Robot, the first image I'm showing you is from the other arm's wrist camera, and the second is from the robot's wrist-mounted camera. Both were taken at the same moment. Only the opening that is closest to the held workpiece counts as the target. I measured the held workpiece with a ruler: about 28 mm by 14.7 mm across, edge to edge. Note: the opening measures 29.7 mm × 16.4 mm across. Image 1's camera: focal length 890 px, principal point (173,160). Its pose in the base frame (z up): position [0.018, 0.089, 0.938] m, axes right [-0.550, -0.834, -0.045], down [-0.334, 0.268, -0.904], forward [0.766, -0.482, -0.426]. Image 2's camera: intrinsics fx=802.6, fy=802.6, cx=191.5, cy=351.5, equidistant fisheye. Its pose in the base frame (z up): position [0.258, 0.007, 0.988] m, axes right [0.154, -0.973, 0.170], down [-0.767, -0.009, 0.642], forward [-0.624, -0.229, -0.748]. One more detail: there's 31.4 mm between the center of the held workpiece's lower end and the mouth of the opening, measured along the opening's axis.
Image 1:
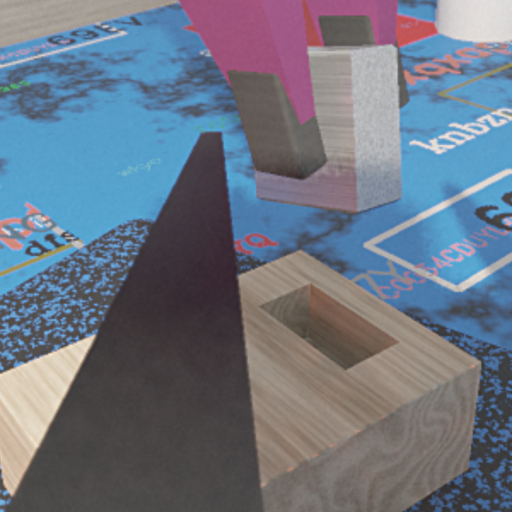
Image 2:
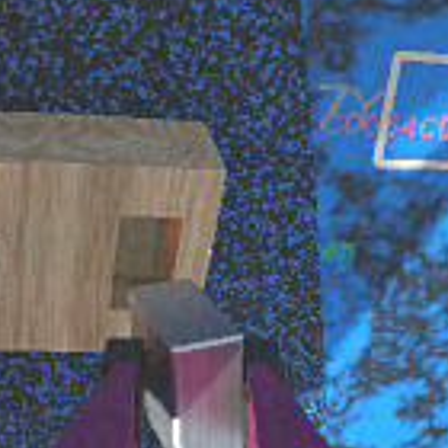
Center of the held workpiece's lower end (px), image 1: (327,200)
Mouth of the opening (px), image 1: (326,323)
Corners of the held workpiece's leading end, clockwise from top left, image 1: (261,200), (301,189), (397,201), (357,214)
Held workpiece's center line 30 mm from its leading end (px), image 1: (320,61)
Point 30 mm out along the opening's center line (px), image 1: (330,208)
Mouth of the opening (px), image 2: (145,265)
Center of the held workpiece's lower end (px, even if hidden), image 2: (162,337)
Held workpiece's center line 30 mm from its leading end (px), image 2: (205,400)
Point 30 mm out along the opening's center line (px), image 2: (161,337)
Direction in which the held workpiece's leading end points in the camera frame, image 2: [-0.32, -0.43, 0.85]
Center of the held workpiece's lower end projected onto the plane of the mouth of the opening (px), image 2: (145,262)
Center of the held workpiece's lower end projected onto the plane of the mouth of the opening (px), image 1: (323,321)
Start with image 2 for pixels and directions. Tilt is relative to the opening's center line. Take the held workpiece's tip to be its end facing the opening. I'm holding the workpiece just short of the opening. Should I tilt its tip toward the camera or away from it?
Toward the camera.
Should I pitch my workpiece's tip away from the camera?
No.
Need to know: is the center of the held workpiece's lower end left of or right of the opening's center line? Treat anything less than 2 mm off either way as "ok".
ok
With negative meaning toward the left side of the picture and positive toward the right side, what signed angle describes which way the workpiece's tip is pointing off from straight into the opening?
-11°
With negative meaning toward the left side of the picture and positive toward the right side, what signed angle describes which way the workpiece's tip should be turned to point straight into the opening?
+11°
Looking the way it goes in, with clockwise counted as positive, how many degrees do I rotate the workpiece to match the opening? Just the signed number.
+8
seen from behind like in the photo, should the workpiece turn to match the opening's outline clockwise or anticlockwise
clockwise
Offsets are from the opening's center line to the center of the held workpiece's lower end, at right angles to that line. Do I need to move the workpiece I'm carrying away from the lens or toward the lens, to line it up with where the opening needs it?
I need to move it away from the lens.
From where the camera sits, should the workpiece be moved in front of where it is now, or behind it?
behind
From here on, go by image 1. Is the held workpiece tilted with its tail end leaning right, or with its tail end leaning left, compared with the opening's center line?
Left
